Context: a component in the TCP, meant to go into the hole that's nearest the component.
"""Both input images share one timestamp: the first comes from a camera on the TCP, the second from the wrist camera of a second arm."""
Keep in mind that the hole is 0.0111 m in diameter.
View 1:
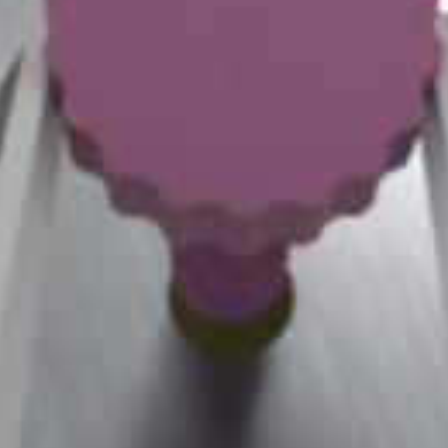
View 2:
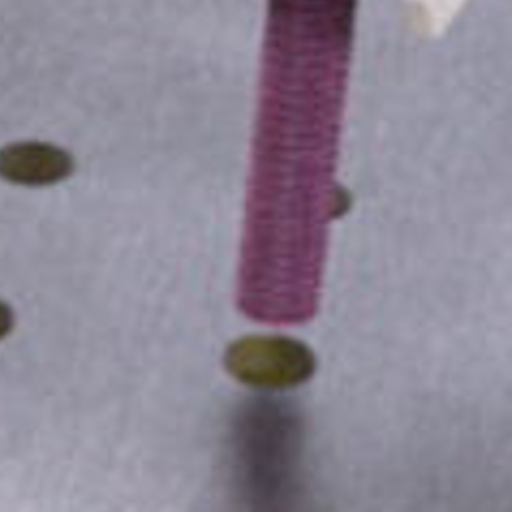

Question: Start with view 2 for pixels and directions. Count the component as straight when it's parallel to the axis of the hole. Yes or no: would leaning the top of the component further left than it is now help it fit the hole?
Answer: yes
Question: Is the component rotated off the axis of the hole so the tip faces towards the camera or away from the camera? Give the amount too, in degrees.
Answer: 6 degrees towards
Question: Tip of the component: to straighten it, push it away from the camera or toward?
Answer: Away
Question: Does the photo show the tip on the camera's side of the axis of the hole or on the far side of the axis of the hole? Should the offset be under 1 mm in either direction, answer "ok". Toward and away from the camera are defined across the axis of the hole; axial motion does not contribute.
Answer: ok
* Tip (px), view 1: (228, 262)
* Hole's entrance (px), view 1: (231, 296)
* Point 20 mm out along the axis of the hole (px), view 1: (232, 204)
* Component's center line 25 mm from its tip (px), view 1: (234, 168)
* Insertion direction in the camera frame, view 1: [-0.01, 0.48, 0.88]
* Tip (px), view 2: (276, 308)
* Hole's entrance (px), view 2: (270, 360)
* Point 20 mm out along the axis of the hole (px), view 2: (282, 212)
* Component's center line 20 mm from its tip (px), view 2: (295, 148)
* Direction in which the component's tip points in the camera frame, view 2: [-0.07, 0.87, 0.50]
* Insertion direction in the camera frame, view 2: [-0.03, 0.82, 0.58]
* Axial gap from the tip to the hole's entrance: 7 mm
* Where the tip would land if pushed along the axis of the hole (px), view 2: (271, 362)
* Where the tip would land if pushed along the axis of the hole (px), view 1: (228, 294)
